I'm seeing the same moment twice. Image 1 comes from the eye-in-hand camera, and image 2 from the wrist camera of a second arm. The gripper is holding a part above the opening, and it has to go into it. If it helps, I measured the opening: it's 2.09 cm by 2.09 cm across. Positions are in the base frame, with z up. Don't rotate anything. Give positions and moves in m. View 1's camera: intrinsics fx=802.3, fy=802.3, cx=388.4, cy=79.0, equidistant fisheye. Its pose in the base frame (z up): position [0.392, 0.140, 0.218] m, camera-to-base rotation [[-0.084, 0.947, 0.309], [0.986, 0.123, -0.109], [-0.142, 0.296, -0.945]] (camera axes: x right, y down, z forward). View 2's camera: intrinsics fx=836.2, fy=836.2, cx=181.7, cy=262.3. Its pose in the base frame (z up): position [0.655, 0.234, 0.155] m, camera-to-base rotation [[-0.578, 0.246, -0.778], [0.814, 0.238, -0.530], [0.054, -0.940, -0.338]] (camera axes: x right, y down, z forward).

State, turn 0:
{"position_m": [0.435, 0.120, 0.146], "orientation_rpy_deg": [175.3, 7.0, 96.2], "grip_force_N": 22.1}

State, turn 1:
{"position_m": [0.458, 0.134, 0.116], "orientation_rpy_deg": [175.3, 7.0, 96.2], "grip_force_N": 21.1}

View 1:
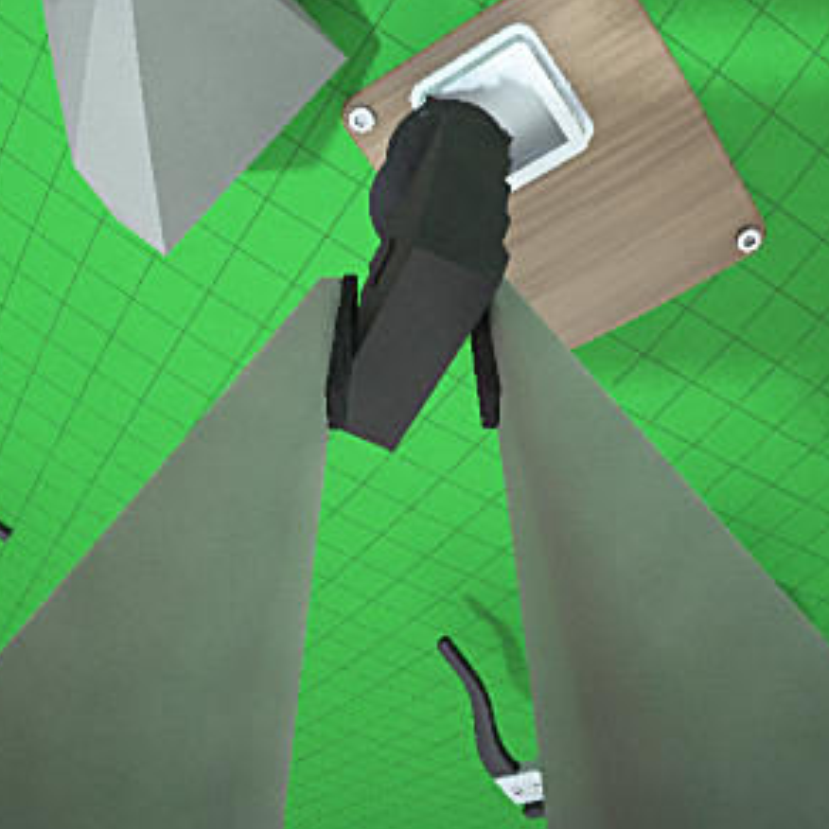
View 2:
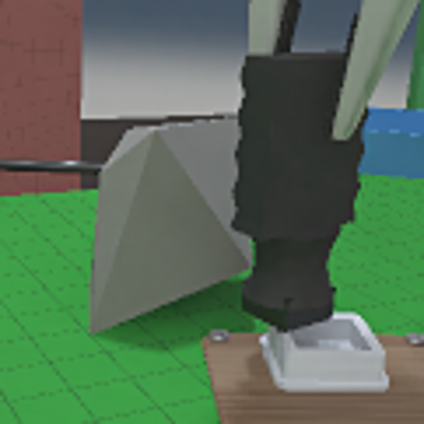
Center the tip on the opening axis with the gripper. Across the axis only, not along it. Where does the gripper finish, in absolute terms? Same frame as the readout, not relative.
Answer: [0.453, 0.144, 0.116]

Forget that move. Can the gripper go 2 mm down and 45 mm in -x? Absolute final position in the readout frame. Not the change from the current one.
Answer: [0.413, 0.134, 0.114]
